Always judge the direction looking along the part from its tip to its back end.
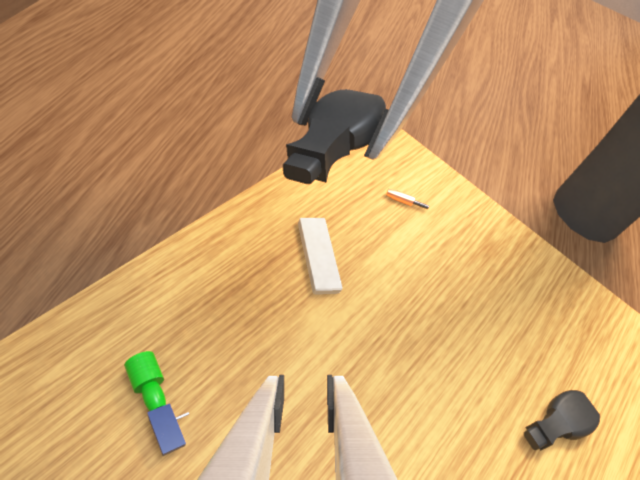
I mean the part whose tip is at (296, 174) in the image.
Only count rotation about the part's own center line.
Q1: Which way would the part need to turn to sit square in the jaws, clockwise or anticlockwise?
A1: Clockwise
